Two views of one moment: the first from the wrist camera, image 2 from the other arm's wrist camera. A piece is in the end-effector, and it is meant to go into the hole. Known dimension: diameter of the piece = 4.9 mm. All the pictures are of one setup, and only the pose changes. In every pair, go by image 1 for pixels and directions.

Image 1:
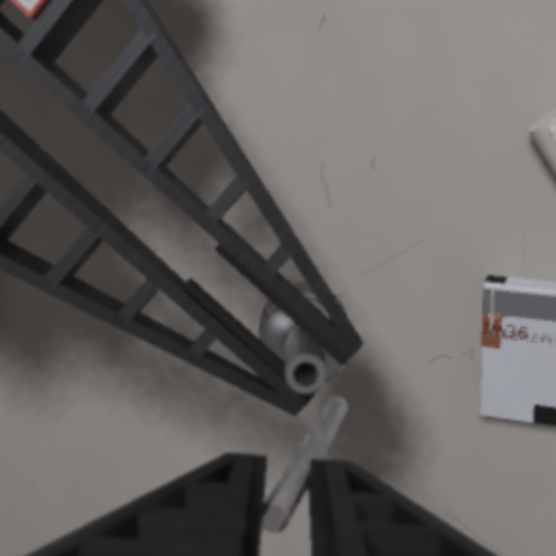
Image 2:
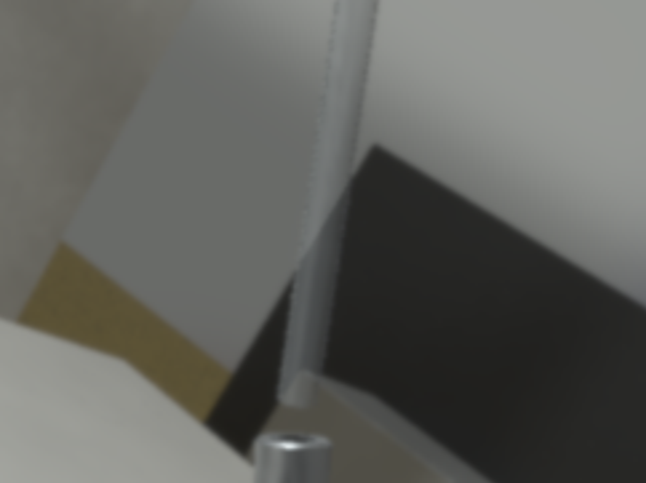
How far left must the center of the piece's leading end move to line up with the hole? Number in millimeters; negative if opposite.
6.7
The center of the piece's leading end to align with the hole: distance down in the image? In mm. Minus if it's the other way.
-6.4
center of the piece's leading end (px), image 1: (336, 406)

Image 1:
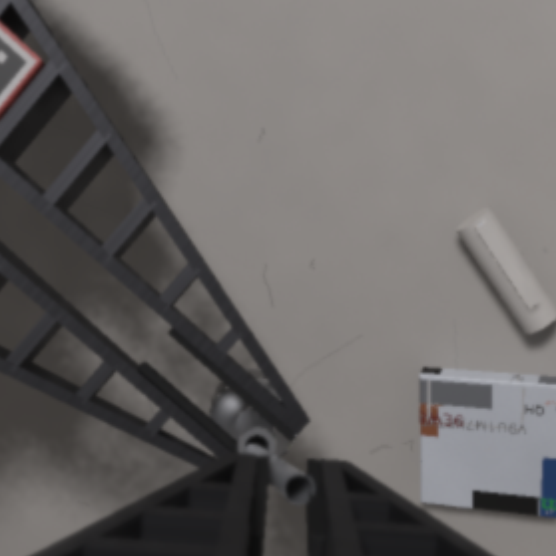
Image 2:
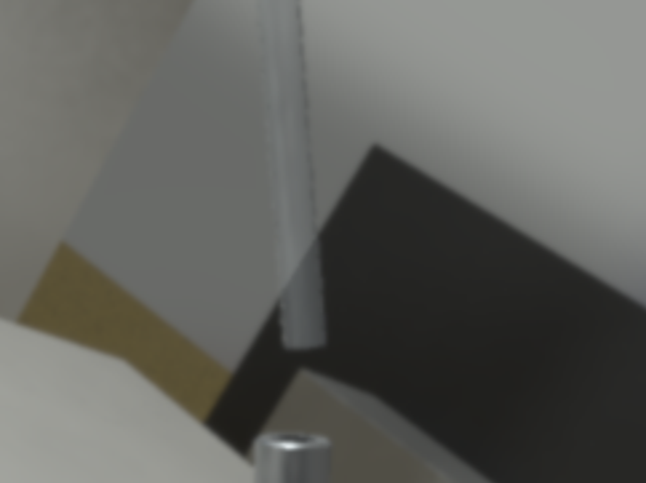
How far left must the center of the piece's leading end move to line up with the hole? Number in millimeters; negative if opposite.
-1.1
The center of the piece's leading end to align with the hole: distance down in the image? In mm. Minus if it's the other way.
0.1
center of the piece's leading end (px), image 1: (253, 455)

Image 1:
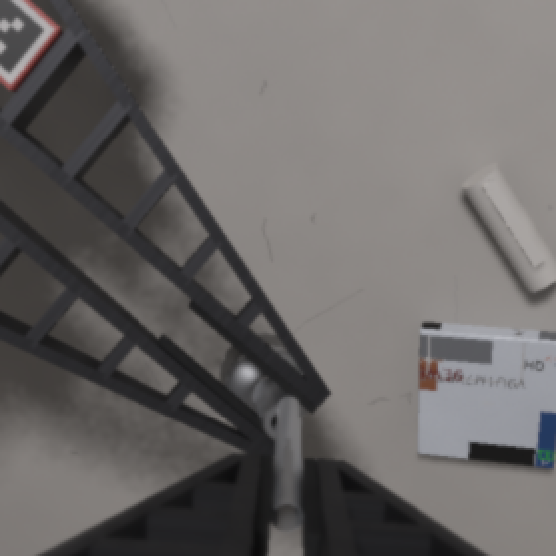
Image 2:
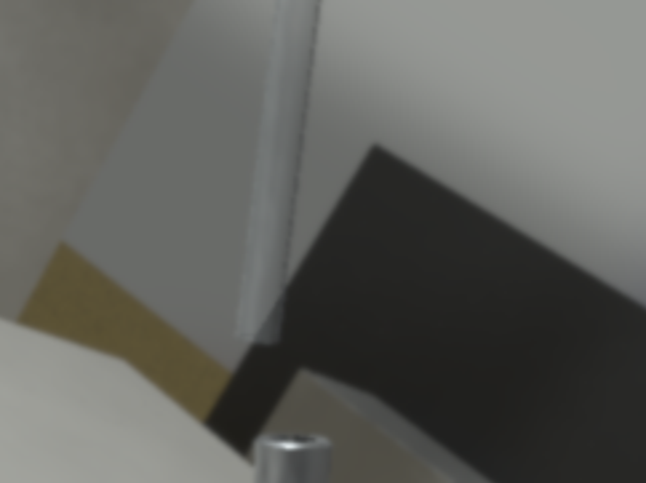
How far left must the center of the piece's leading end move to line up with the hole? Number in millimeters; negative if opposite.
0.0
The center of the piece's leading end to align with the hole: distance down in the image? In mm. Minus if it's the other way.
6.5
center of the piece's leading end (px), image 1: (288, 407)

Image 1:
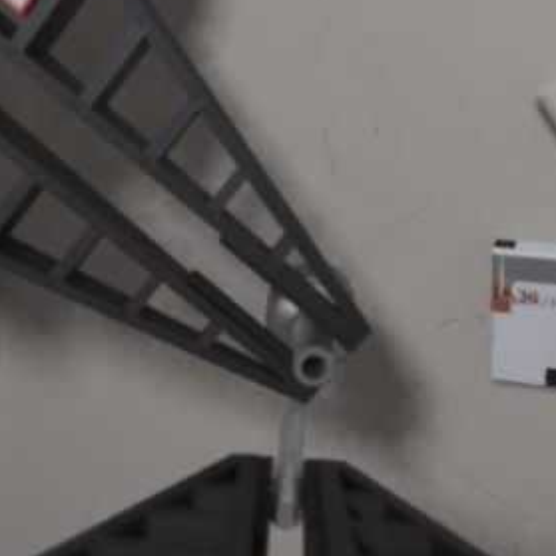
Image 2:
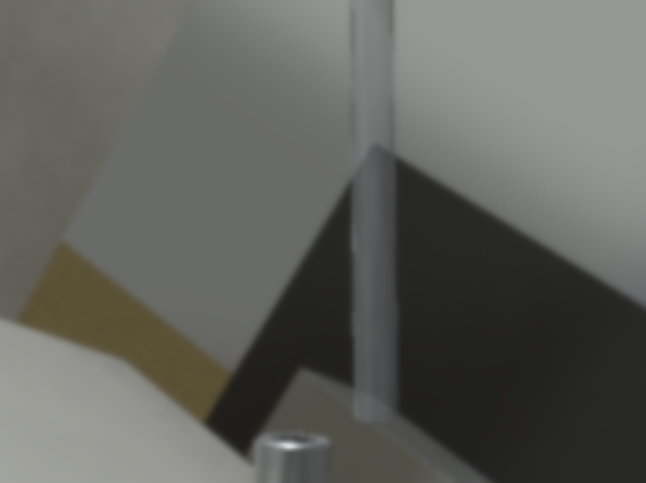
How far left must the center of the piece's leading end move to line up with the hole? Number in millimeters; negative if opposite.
-4.6
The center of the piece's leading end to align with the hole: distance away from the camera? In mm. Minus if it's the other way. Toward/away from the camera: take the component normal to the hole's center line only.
-9.0
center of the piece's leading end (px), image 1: (293, 410)
